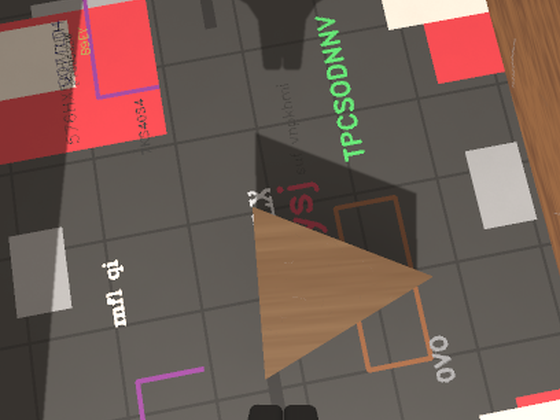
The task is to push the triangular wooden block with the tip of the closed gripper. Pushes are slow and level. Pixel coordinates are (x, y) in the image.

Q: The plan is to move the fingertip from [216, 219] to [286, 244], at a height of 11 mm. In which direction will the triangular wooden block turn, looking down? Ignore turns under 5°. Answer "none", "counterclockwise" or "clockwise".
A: clockwise
